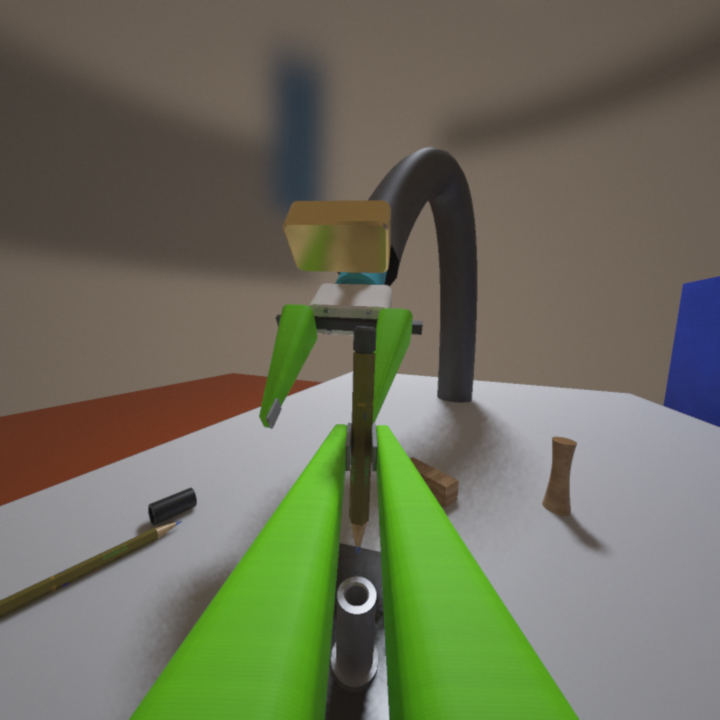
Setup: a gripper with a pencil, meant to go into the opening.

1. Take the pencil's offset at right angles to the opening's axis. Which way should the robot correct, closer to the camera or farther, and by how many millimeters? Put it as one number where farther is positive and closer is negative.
+3.1 mm

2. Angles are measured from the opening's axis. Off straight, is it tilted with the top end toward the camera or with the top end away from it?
Top toward
